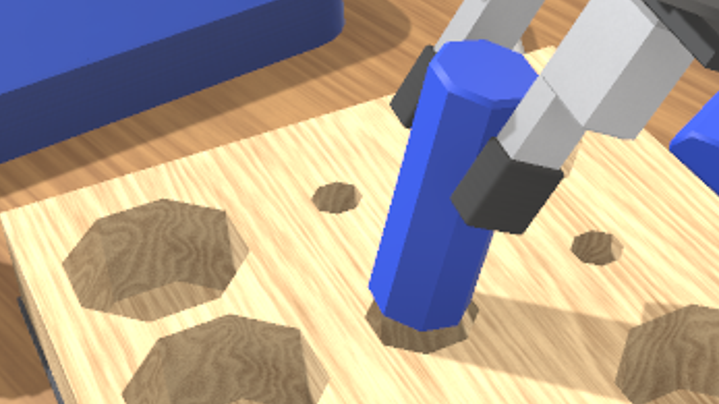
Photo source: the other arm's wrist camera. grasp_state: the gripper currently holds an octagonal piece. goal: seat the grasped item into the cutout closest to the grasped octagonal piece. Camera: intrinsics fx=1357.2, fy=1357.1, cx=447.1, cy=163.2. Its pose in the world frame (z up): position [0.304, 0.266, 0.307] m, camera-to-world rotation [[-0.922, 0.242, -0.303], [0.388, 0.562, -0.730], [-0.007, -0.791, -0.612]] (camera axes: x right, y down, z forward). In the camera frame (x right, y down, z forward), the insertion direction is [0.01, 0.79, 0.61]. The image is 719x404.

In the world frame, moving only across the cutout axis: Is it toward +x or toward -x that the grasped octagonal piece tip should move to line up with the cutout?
-x
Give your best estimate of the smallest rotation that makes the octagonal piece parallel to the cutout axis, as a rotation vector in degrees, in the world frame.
[5, 13, 0]
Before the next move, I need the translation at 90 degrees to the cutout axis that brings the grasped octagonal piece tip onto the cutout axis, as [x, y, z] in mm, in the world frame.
[-0.8, 0.0, 0.0]
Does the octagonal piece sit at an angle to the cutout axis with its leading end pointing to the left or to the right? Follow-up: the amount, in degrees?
14° left
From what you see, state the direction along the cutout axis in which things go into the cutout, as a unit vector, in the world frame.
[0.00, 0.00, -1.00]
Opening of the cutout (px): (422, 313)
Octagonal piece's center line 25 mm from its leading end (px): (442, 218)
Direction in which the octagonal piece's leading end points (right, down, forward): [-0.23, 0.77, 0.60]
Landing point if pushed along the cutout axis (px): (419, 314)
